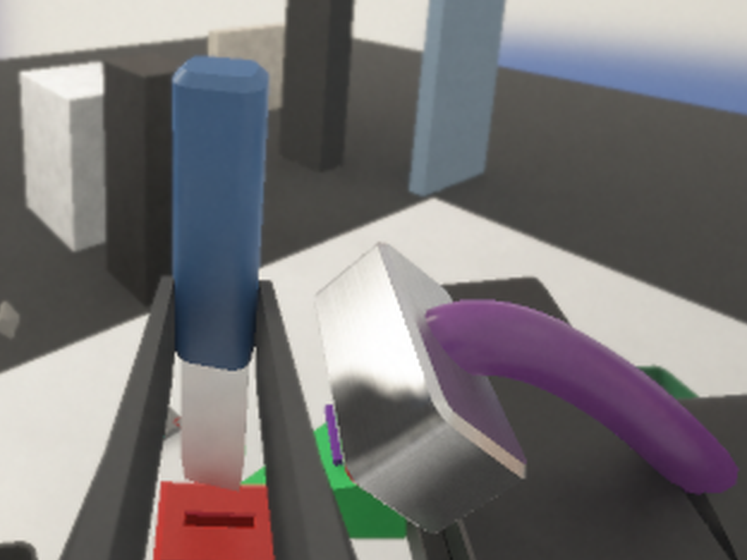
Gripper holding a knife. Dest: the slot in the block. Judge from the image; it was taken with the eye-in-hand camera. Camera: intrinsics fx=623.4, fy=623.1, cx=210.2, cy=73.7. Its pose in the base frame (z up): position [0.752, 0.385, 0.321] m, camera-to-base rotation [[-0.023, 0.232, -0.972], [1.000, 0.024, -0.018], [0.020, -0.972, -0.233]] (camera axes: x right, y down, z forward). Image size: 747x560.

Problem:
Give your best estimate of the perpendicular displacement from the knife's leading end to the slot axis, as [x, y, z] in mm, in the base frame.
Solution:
[2.7, 2.2, -0.4]
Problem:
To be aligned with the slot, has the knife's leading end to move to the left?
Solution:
No
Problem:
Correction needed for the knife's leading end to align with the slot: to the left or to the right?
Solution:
Right
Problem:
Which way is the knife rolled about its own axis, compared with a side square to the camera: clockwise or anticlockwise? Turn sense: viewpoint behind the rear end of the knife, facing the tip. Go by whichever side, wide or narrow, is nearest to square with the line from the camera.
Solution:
Clockwise
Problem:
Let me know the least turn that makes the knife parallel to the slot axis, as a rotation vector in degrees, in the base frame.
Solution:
[0, 0, 0]
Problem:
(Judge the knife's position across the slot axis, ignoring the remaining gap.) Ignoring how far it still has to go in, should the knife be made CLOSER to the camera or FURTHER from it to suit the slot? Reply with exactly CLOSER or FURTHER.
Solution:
CLOSER
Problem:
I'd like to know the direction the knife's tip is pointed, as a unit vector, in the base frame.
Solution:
[-0.15, 0.00, -0.99]
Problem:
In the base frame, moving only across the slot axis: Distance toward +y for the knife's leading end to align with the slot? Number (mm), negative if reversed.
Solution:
+2
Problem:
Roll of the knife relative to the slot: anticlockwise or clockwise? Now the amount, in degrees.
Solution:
11° clockwise
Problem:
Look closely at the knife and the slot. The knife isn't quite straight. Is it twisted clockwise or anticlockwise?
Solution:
clockwise
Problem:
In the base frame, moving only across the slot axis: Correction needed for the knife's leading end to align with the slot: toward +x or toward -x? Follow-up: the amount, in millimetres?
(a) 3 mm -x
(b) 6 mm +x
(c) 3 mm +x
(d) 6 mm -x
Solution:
c
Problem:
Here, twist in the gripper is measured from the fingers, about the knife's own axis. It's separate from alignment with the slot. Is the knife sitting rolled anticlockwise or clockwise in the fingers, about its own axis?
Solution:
Clockwise
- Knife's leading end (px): (211, 484)
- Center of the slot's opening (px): (220, 519)
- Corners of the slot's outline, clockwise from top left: (186, 513), (254, 515), (254, 526), (185, 524)
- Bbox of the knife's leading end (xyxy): [184, 477, 239, 491]
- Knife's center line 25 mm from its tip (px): (213, 407)
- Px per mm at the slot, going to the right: 4.2
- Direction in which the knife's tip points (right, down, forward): [-0.02, 0.93, 0.37]
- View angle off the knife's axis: 35°
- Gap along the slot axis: 8 mm
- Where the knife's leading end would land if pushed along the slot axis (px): (211, 507)
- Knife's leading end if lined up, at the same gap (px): (221, 496)
